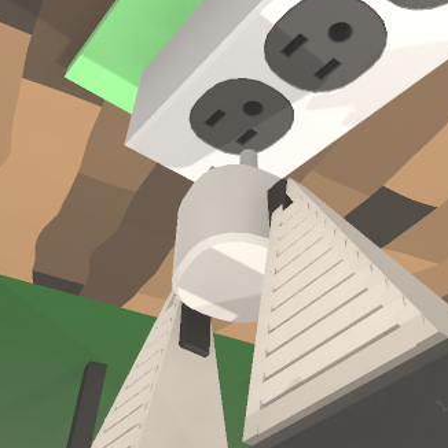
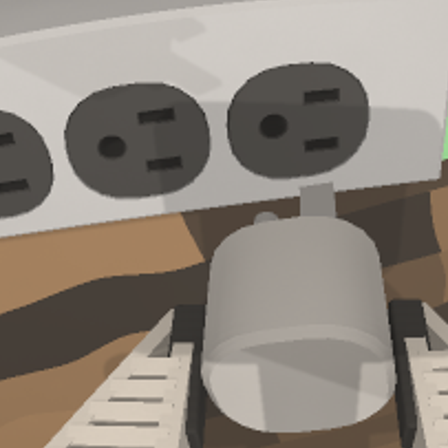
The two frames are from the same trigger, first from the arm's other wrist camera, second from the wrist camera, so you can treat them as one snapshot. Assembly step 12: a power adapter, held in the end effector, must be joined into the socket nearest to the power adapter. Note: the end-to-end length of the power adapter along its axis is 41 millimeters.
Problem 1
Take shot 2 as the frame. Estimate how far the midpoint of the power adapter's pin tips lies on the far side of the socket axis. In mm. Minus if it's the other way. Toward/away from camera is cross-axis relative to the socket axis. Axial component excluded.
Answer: 2.6
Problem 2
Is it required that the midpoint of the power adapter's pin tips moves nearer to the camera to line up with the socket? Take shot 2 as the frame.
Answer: yes
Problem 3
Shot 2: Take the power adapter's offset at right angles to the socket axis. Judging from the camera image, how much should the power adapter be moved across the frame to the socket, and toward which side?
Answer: 6.5 mm toward the right
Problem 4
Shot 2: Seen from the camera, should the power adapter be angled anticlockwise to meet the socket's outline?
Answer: No
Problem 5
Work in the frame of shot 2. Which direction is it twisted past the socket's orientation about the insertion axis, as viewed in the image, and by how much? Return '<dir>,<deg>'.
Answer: counterclockwise,9
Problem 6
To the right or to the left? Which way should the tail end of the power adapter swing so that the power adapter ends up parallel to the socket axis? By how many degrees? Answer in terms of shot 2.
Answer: 10° right
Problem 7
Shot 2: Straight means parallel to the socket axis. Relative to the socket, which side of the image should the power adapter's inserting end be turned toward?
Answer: Left
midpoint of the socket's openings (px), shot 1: (241, 119)
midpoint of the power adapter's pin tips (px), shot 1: (237, 169)
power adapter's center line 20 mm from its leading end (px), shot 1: (238, 220)
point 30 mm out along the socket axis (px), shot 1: (235, 193)
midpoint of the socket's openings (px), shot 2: (299, 123)
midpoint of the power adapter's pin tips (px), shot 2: (295, 214)
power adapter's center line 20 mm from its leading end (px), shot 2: (297, 291)
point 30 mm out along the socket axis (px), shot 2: (327, 204)
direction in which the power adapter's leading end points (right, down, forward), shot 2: [-0.02, -0.70, 0.72]
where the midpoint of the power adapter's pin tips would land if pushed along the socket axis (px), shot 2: (274, 141)
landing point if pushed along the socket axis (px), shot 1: (242, 103)
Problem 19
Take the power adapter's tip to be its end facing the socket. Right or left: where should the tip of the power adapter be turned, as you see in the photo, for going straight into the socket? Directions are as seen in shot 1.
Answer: right
